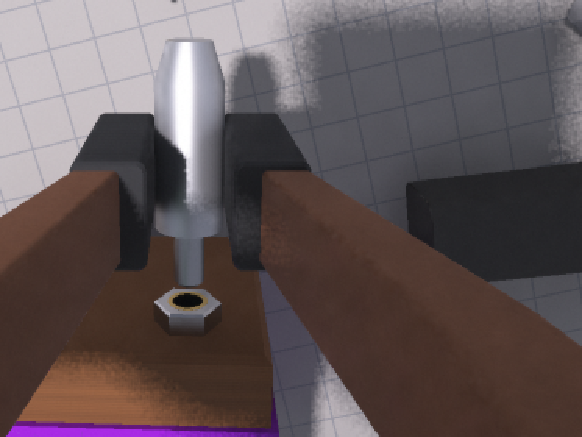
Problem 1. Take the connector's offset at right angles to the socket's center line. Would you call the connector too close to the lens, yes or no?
Yes

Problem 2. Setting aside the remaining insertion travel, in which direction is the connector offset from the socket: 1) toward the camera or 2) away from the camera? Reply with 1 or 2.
1

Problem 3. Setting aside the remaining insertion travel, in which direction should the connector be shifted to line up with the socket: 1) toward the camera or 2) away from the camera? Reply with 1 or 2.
2
